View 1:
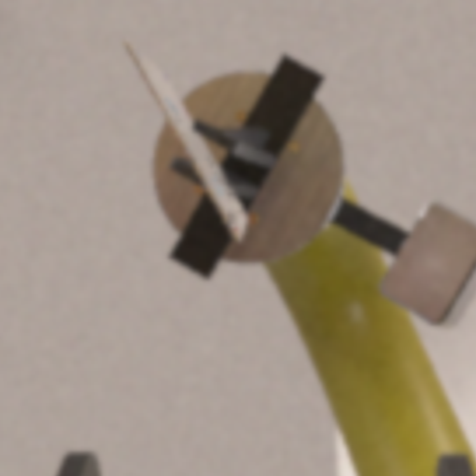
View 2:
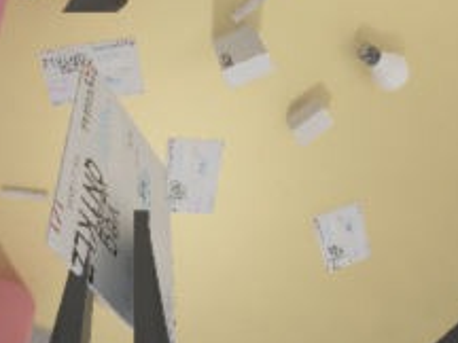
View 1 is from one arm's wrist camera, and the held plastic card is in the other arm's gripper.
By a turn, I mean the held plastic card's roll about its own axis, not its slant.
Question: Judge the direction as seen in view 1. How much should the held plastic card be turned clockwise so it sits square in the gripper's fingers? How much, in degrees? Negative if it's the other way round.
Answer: -30.7
